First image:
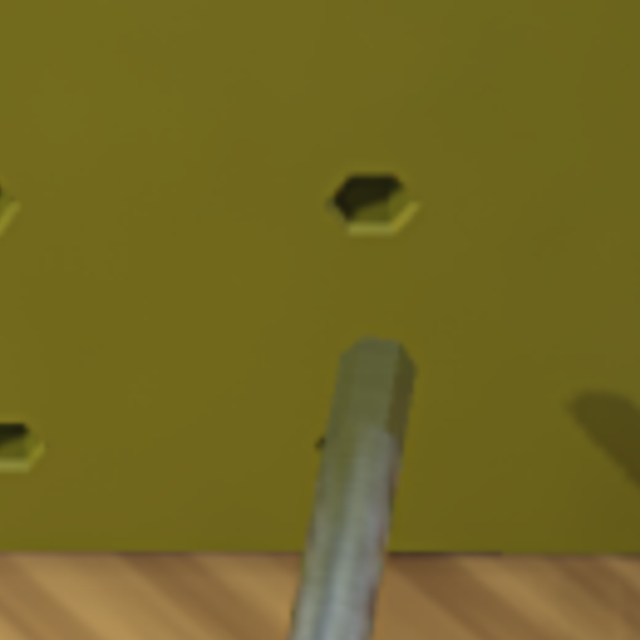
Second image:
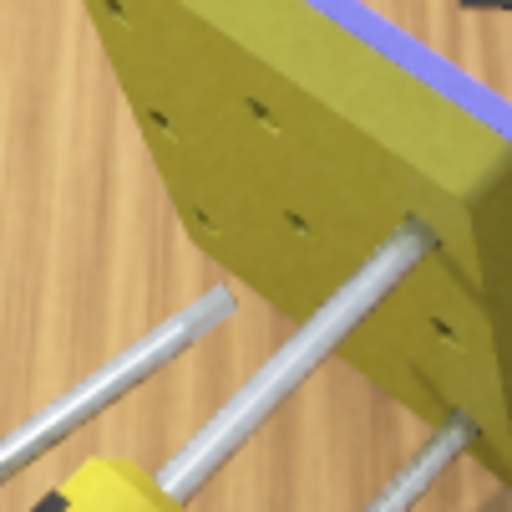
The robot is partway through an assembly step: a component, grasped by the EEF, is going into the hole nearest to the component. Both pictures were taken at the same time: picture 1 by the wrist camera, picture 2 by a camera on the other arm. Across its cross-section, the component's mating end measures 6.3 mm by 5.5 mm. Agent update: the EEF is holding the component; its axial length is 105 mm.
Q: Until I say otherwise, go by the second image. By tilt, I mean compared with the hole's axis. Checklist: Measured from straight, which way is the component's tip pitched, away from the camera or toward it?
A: The tip is pitched 4° toward the camera.

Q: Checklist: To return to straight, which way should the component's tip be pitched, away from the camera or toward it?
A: The tip should be pitched 4° away from the camera.

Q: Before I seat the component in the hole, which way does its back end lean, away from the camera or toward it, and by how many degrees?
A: Away from the camera, by 4 degrees.

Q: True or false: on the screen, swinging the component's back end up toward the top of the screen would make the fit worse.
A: True

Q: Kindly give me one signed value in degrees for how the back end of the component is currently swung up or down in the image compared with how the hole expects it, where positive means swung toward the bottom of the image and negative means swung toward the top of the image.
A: -9°
